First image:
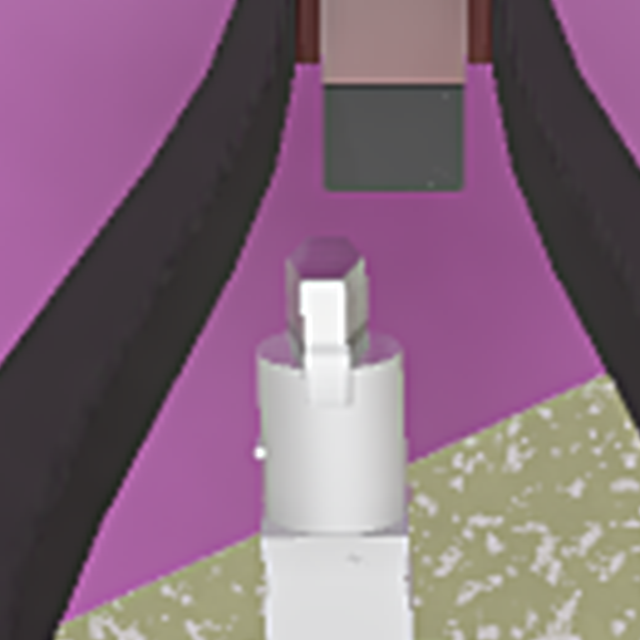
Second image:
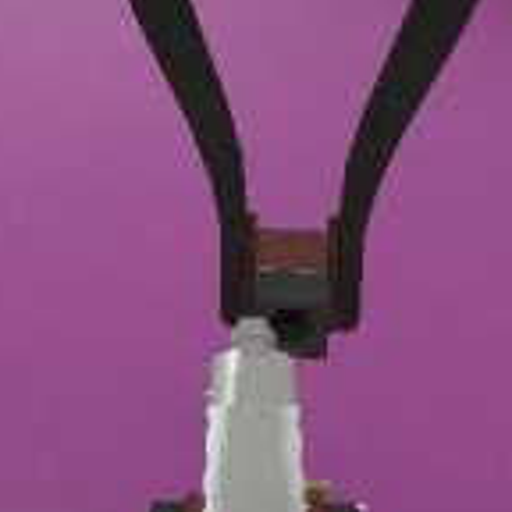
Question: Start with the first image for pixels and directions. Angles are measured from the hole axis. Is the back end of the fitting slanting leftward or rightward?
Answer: It slants rightward.

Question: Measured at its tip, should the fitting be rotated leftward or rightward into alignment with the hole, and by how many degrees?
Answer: Rightward, 2°

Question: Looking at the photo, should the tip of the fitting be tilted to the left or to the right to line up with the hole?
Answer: To the right.

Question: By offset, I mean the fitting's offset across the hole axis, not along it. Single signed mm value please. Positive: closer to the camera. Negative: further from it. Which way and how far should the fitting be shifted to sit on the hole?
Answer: -2.7

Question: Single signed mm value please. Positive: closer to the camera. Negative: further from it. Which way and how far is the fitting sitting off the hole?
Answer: 2.7

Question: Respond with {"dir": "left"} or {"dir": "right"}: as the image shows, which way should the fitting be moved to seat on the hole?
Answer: {"dir": "right"}
